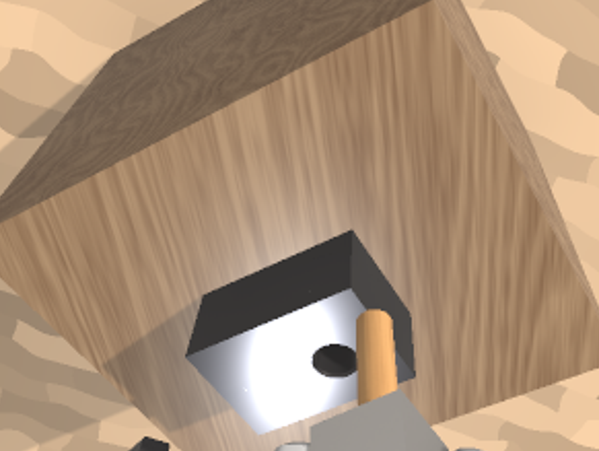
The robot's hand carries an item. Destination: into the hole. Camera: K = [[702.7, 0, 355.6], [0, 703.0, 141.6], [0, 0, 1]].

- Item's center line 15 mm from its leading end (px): (377,380)
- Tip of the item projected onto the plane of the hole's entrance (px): (373,317)
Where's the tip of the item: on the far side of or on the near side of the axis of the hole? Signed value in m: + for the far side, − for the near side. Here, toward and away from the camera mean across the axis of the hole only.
-0.0129
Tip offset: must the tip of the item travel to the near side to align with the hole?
No
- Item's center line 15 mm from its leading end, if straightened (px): (374,380)
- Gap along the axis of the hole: 0.0013 m
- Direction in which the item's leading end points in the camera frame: [-0.02, -0.49, 0.87]
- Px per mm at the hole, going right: 4.7
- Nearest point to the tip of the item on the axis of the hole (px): (335,366)
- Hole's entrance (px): (335,361)
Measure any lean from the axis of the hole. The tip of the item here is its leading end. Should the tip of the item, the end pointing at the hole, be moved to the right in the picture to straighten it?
Yes
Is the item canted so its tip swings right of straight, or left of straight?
Left
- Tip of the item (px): (373,321)
